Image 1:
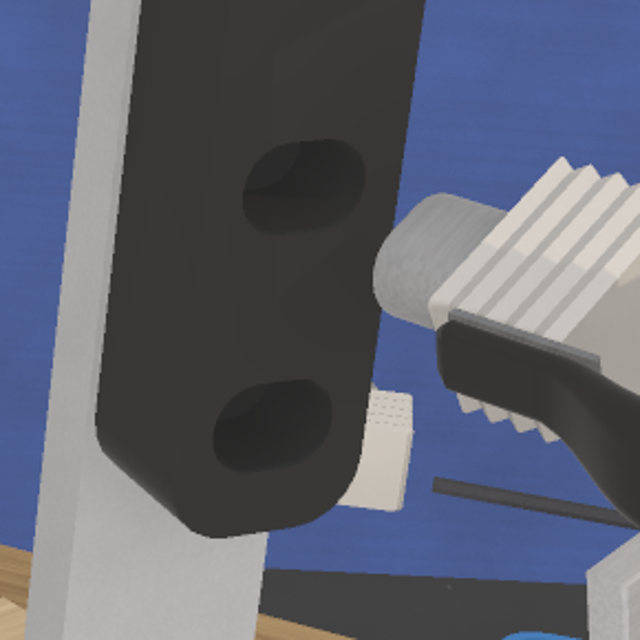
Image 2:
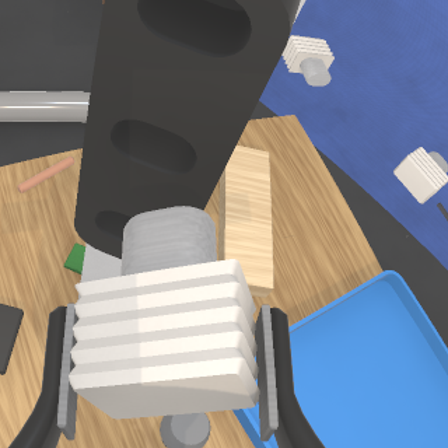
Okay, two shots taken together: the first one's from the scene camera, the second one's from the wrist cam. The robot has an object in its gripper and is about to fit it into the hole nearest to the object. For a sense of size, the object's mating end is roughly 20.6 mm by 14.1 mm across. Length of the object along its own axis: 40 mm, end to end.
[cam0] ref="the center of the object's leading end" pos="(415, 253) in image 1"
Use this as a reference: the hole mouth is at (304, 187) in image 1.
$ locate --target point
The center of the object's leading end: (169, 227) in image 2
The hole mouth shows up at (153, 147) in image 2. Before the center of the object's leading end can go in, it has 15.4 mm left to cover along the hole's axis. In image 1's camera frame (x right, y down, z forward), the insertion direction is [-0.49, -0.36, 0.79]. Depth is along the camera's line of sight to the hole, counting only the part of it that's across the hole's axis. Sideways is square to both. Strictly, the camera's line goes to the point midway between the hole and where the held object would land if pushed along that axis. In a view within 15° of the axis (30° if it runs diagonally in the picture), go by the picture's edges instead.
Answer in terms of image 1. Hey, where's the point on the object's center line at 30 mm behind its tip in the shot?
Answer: (582, 306)

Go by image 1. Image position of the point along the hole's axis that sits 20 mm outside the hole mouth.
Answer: (378, 237)

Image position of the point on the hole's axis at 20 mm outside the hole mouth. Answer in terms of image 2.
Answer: (122, 213)

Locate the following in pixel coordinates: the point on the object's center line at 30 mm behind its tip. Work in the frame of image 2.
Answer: (168, 351)

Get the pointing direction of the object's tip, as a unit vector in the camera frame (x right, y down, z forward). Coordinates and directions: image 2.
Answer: [0.01, -0.91, 0.41]

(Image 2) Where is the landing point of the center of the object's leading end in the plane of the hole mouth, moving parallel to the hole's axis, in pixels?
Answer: (189, 177)

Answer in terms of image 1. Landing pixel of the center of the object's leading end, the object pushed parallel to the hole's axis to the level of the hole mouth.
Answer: (358, 215)

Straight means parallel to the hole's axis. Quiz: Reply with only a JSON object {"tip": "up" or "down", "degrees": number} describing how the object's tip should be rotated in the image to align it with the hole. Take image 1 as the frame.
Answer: {"tip": "up", "degrees": 13}

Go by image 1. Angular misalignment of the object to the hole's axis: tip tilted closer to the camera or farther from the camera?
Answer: closer

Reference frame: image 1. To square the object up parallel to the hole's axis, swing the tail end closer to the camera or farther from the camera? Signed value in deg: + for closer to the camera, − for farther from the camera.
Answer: 12

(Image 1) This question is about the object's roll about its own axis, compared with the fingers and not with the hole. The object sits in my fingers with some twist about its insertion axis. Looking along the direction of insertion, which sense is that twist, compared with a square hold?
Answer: Counterclockwise

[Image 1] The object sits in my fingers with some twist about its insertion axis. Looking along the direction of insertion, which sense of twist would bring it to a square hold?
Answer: Clockwise

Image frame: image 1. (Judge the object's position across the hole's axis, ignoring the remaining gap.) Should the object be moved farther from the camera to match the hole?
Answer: No

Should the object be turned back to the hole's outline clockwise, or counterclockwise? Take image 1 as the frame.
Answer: clockwise

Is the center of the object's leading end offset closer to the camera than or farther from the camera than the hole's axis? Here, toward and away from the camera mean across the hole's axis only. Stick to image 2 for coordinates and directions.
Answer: farther

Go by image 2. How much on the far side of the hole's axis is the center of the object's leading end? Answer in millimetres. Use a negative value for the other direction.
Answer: 4.8

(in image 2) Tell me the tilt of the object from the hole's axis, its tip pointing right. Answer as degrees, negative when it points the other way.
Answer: -17

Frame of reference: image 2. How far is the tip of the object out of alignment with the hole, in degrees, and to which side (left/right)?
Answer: 17 degrees, left
